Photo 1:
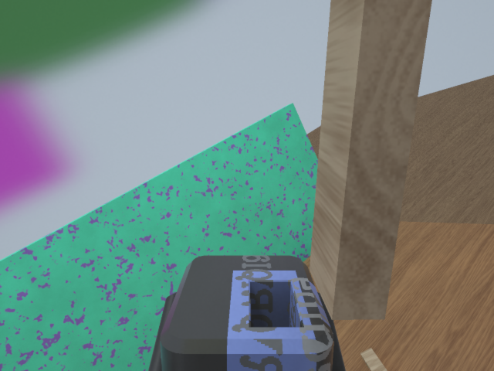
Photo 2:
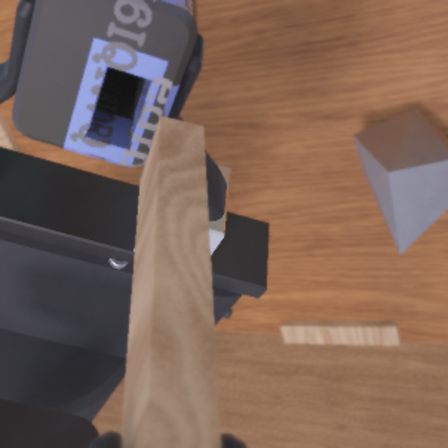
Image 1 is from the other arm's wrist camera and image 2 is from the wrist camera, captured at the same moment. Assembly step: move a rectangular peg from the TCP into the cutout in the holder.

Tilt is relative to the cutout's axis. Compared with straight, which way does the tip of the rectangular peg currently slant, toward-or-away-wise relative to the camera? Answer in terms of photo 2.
Toward the camera

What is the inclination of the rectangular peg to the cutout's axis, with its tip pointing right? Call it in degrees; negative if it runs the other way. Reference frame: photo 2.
-1

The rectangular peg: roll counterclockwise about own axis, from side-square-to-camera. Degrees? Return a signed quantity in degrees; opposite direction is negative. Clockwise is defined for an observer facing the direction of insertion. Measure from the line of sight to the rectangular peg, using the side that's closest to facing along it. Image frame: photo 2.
-15

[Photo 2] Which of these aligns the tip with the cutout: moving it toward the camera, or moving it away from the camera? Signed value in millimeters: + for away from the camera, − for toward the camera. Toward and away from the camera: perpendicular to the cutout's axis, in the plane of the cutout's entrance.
-6

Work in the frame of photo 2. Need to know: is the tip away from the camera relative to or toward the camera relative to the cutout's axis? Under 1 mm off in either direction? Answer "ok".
away

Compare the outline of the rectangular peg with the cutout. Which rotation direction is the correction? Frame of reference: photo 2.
Clockwise
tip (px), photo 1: (342, 291)
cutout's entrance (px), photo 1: (273, 300)
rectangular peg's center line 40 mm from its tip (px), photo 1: (372, 22)
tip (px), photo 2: (170, 154)
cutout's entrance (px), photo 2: (118, 110)
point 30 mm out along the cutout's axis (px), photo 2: (100, 211)
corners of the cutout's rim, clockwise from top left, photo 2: (107, 67), (152, 81), (128, 150), (86, 138)
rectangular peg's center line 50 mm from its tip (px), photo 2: (167, 392)
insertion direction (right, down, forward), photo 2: [0.02, -0.59, 0.81]
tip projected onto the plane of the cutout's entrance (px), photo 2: (171, 144)
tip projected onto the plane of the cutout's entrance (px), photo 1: (341, 312)

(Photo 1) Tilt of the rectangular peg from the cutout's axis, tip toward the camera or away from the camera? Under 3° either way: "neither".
neither

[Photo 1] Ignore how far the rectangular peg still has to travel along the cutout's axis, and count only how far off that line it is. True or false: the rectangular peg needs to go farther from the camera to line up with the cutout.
True

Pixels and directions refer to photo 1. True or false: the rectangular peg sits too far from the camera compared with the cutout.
False

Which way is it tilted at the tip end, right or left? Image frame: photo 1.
left

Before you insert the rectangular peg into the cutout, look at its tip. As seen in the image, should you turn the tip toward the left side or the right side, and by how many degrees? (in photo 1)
The right side, 2 degrees
